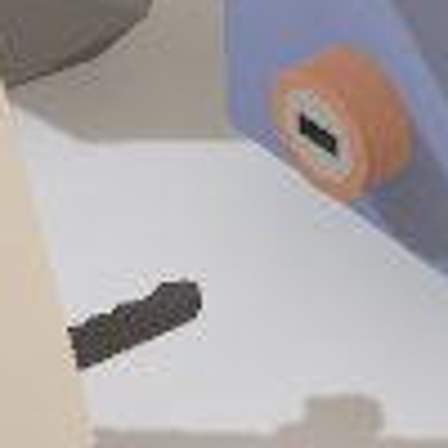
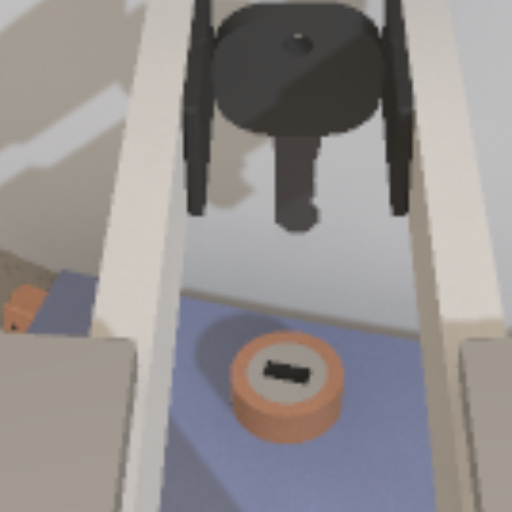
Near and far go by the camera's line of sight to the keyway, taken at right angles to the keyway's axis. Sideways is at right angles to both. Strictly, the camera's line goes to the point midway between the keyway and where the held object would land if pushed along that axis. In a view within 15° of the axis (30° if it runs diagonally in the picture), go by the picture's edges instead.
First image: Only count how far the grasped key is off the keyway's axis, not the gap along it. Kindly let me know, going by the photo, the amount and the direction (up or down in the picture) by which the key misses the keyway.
Down, 9.1 mm

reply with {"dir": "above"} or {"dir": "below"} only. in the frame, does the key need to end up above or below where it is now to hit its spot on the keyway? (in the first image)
{"dir": "above"}

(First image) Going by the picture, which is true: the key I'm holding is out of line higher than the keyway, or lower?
lower

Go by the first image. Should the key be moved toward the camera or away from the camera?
toward the camera

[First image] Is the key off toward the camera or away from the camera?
away from the camera

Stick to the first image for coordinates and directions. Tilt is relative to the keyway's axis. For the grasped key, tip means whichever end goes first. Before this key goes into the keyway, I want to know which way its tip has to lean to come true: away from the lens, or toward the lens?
Toward the lens

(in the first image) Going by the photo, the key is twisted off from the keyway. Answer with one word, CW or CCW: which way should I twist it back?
CW

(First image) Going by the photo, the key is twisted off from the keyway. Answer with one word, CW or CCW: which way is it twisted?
CCW

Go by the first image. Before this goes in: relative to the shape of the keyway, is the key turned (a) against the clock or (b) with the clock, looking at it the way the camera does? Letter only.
a

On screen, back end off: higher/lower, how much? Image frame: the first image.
Higher, 6°

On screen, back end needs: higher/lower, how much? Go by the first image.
Lower, 6°
